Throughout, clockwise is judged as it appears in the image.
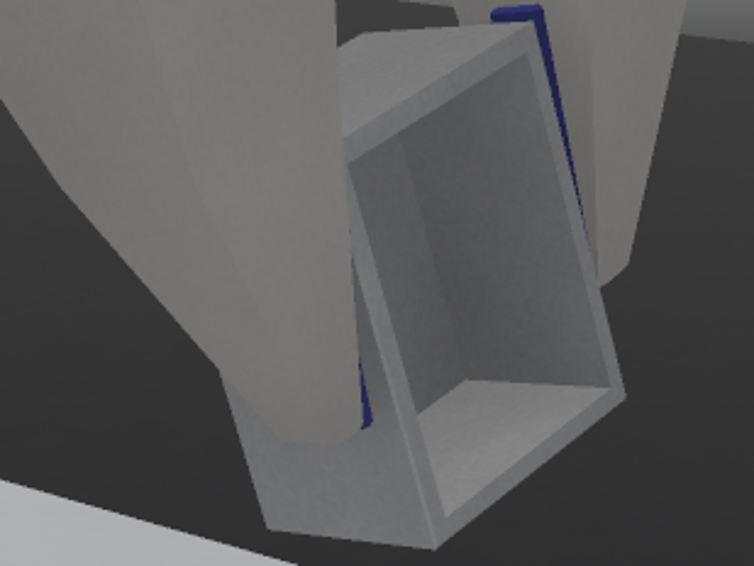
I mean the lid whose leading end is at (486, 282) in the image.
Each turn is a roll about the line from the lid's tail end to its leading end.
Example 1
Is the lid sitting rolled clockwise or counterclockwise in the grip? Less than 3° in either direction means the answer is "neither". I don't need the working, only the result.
counterclockwise
